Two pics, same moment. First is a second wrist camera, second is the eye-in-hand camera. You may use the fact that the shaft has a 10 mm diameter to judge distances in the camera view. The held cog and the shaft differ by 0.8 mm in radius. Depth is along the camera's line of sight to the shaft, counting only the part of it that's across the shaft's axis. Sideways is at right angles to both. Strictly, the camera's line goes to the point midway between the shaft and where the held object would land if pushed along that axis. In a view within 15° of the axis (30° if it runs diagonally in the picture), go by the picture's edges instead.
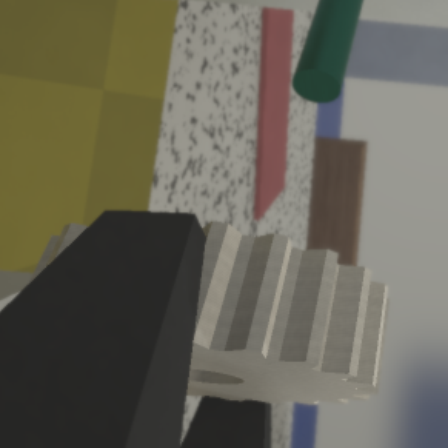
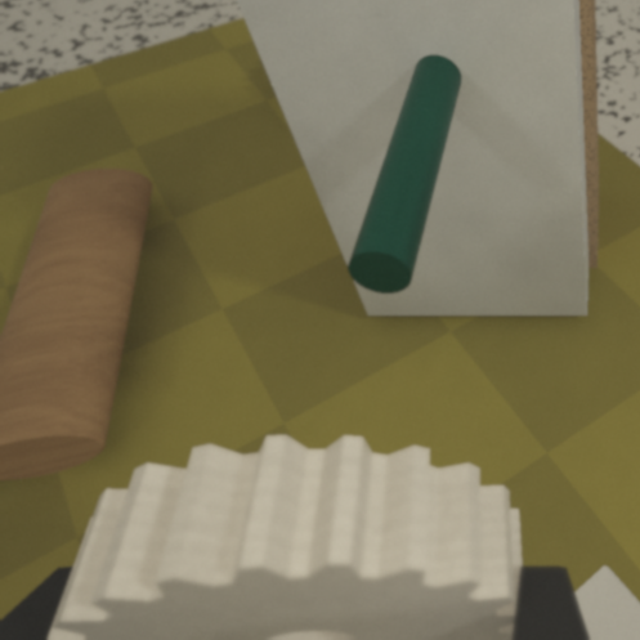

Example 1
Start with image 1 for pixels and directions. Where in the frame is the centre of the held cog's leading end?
[229, 280]
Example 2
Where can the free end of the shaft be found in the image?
[316, 87]
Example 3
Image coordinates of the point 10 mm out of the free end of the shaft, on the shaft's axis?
[305, 125]
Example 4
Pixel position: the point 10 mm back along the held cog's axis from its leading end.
[209, 351]
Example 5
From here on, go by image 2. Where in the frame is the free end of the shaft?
[380, 273]
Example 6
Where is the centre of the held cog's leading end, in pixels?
[323, 534]
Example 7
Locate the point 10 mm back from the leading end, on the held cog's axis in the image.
[313, 617]
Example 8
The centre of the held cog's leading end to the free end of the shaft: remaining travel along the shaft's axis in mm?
40.9 mm
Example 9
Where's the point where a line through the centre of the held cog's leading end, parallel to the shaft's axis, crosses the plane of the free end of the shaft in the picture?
[390, 292]
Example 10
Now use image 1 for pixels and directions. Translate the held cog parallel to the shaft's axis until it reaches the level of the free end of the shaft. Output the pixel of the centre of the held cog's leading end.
[293, 86]
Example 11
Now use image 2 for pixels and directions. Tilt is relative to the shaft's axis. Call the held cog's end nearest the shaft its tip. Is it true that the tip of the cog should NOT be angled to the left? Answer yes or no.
yes
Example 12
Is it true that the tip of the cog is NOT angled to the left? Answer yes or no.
no
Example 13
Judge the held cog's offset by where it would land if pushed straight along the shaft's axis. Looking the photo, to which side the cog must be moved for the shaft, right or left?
Left
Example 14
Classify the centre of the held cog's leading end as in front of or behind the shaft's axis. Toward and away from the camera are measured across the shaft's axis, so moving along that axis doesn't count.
Behind
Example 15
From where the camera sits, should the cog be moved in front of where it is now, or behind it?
in front
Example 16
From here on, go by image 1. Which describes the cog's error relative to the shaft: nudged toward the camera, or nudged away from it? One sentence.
It's nudged away from the camera.
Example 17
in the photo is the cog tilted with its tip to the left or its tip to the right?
left
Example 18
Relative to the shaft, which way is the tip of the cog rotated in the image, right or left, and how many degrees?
Left, 2 degrees
